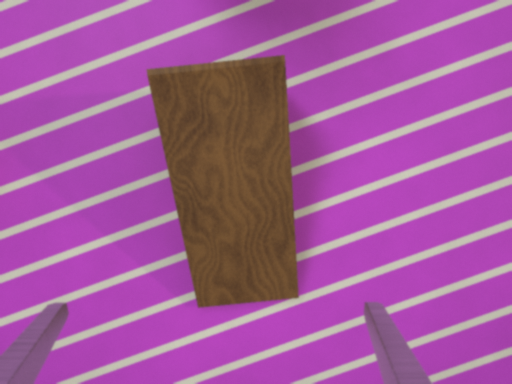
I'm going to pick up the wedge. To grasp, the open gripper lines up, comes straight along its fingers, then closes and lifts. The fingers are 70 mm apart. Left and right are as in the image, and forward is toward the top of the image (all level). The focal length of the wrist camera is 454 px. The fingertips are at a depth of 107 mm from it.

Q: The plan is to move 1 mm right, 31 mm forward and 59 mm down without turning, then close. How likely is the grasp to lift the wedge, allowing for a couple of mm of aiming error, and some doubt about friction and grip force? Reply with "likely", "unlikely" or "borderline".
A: borderline

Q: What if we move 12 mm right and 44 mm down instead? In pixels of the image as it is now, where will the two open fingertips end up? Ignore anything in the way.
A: (159, 265) and (369, 264)

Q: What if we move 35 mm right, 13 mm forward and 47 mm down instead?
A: (227, 224) and (435, 224)
